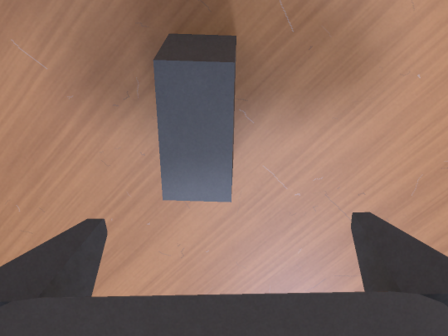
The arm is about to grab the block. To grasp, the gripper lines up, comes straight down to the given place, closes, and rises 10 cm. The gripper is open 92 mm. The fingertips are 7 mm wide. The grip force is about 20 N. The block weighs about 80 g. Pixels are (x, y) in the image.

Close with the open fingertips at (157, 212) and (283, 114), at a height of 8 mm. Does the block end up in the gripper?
No.
